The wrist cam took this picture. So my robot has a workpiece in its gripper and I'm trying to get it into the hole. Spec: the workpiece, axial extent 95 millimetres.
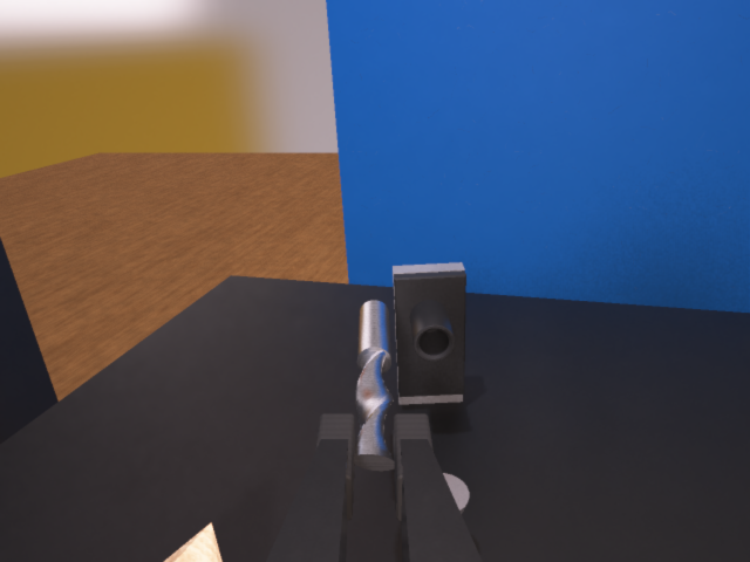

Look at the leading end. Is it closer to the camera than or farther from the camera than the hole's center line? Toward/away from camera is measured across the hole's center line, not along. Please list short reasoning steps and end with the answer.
Leading end at (374,312), hole at (434,343)
Gap along the axis ≈ 1.8 mm
Pushed straight in, it lands at (374,310)
Its miss has a component of 39.8 px closer to the camera
Scale that way ≈ 1.95 px/mm
Offset = 39.8 / 1.95 = 20.4 mm
Final answer: closer
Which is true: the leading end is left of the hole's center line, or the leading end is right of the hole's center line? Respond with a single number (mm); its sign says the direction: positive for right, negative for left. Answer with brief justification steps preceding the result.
Leading end at (374,312), hole at (434,343)
Gap along the axis ≈ 1.8 mm
Pushed straight in, it lands at (374,310)
Its miss has a component of 56.0 px left
Scale that way ≈ 2.21 px/mm
Offset = 56.0 / 2.21 = 25.3 mm
Final answer: -25.3
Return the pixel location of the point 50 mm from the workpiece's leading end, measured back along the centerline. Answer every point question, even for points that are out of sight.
(374,374)
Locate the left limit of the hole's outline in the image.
(419,345)
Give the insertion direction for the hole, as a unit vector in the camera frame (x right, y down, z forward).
[0.00, -0.41, 0.91]
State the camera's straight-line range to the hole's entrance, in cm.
25.2 cm
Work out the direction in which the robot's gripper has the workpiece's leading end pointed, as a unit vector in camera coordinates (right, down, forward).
[0.00, -0.41, 0.91]
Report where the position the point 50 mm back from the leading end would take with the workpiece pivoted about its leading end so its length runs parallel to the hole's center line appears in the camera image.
(374,374)
